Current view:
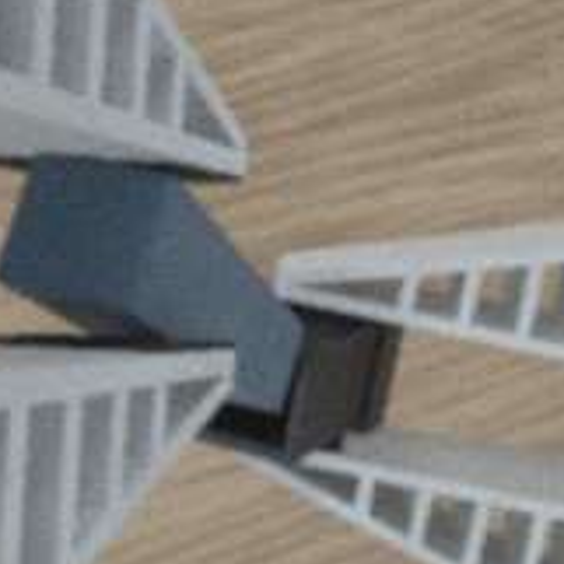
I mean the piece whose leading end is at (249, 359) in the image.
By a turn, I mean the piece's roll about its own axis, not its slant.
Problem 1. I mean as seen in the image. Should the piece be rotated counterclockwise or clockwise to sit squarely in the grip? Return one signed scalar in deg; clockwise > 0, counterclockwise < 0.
-12

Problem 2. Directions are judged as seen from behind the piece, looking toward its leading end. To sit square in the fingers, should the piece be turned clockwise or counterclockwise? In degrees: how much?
Counterclockwise, 12°

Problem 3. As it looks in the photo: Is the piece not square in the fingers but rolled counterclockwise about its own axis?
No

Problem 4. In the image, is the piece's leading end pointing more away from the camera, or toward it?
Away

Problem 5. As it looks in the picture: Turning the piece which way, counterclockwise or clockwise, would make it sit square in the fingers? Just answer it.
Counterclockwise
